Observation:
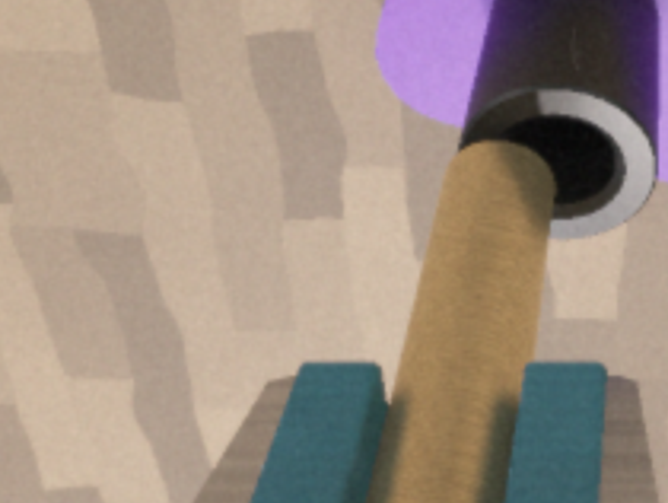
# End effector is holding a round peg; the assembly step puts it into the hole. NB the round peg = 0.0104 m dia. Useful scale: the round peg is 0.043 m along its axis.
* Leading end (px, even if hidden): [500, 180]

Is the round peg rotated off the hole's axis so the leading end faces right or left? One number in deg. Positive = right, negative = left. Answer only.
0

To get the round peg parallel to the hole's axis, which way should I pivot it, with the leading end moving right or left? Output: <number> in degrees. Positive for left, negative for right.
0
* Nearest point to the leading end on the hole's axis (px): [556, 176]
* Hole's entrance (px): [557, 168]
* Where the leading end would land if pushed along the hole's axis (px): [501, 171]
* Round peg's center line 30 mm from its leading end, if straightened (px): [449, 456]

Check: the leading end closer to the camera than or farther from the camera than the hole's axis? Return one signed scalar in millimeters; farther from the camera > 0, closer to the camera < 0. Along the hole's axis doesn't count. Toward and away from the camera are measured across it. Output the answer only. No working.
+1

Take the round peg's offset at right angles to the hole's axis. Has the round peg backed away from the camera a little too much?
Yes
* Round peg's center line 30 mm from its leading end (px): [451, 455]

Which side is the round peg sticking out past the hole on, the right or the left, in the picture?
left

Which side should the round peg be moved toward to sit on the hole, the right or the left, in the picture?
right
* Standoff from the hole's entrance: 1 mm
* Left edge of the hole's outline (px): [499, 160]
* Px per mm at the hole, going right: 10.6

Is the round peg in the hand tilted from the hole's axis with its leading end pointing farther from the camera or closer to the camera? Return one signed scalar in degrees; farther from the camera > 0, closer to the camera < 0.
0
